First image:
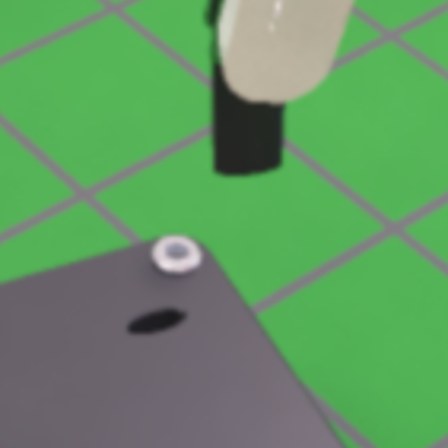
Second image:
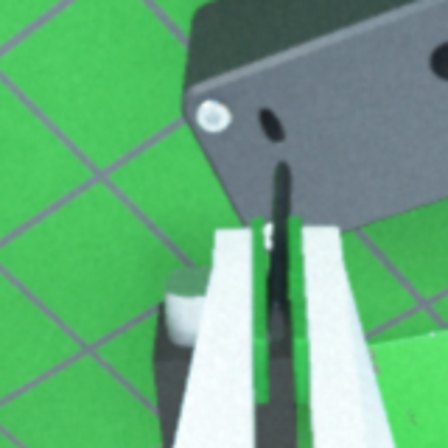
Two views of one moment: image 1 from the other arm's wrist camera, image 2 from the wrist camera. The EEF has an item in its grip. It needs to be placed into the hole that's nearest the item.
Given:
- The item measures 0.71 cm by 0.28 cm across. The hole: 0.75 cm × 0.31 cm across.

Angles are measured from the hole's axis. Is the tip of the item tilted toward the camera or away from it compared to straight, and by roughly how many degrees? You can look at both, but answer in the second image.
Toward the camera, 8°
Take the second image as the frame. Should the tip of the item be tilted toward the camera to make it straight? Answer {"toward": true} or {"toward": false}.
{"toward": false}
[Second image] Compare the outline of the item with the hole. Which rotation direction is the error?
Clockwise
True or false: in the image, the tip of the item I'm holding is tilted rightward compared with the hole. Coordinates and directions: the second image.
True
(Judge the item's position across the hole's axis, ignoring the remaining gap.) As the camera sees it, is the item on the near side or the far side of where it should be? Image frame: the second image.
the near side
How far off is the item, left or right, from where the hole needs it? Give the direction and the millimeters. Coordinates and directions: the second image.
1.8 mm right
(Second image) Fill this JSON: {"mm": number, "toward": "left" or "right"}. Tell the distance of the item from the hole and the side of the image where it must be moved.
{"mm": 1.8, "toward": "left"}
